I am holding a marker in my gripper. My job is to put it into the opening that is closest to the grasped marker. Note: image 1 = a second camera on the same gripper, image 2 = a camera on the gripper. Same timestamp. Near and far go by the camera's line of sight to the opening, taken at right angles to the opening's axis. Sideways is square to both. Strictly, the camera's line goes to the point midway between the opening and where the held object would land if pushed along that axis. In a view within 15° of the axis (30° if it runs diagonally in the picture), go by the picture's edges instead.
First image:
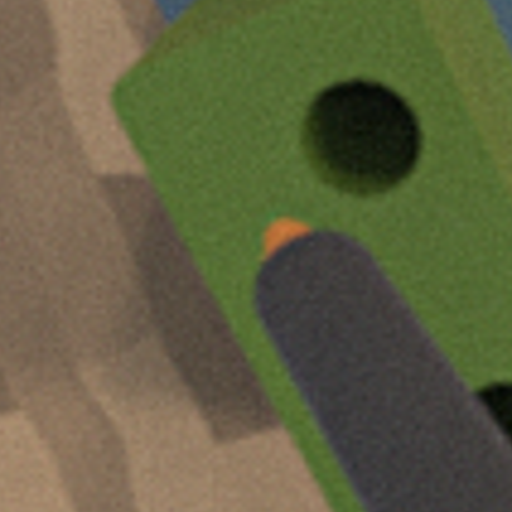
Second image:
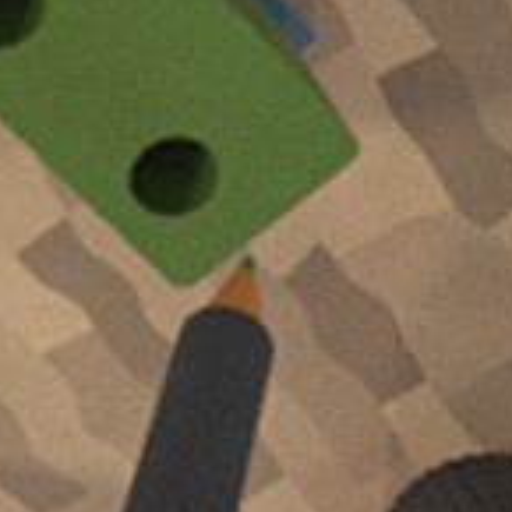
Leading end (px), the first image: [273, 220]
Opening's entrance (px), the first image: [360, 138]
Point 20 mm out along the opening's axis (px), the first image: [334, 193]
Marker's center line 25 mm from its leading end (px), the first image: [335, 317]
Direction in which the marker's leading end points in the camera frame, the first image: [-0.37, -0.36, 0.86]
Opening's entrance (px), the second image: [174, 177]
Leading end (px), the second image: [249, 259]
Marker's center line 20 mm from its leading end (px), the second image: [224, 351]
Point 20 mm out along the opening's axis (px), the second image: [202, 245]
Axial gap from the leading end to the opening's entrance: 27.4 mm
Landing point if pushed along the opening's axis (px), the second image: [205, 164]
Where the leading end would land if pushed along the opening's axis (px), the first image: [315, 142]

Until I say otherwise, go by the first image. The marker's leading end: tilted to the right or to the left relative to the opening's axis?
Left

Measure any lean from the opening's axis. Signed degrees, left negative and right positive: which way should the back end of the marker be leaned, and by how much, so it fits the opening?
-20°

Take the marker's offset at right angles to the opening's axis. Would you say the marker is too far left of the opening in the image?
Yes

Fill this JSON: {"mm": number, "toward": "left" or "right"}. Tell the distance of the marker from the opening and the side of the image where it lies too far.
{"mm": 4.0, "toward": "left"}

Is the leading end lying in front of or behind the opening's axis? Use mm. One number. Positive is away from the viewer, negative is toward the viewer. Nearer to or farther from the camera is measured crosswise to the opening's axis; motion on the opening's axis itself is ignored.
2.6
